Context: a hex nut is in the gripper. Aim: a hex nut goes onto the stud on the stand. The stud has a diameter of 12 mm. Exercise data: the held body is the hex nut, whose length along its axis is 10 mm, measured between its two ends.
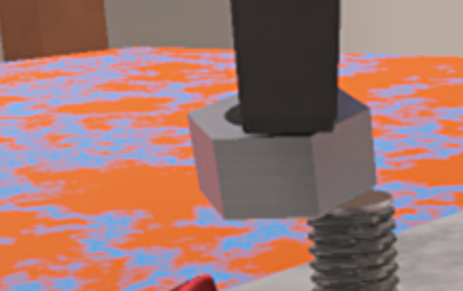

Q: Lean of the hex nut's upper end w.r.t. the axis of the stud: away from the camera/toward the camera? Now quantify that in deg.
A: toward, 9.6°
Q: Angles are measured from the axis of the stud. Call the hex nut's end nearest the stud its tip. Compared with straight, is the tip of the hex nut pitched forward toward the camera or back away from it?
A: The tip is pitched back away from the camera.
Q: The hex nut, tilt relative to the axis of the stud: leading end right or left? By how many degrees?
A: right, 2.4°
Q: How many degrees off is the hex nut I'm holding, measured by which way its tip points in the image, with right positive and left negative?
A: 2.4°
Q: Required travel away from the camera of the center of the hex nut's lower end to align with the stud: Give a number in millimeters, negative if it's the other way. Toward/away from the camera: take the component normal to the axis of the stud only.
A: 6
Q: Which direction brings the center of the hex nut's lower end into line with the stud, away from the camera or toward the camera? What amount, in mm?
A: away, 6 mm
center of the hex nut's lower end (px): [288, 189]
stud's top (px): [350, 198]
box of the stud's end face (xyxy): [305, 188, 394, 208]
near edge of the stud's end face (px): [352, 208]
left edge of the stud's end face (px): [305, 200]
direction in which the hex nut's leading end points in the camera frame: [0.03, 0.91, 0.41]
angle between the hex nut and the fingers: 18.4°
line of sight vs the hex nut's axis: 68.4°
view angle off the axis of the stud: 77.2°
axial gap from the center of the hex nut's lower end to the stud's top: 3 mm
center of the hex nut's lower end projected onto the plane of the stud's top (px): [289, 211]
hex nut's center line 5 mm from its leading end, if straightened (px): [285, 149]
